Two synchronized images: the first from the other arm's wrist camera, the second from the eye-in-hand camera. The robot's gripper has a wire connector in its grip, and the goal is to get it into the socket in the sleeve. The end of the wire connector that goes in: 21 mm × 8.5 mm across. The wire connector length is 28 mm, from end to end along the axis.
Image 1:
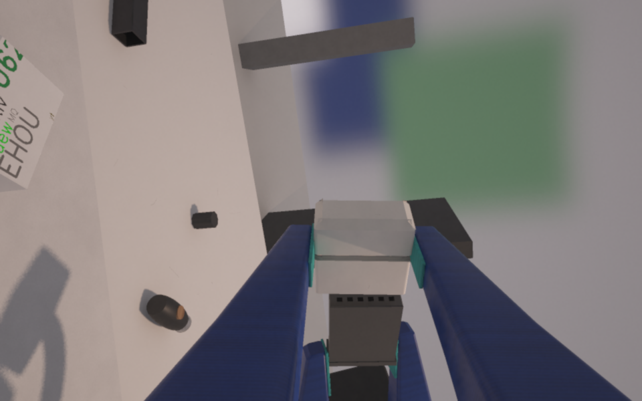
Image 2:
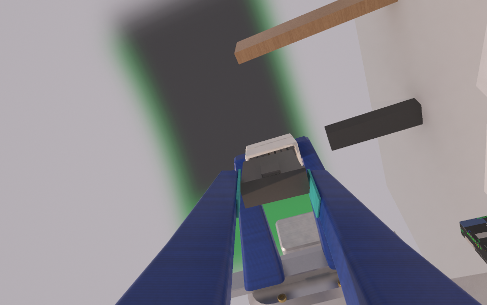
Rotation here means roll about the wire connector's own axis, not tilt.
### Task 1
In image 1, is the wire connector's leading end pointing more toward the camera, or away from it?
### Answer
Toward

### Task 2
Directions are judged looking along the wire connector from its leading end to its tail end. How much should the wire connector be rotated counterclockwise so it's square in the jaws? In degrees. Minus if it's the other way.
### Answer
14
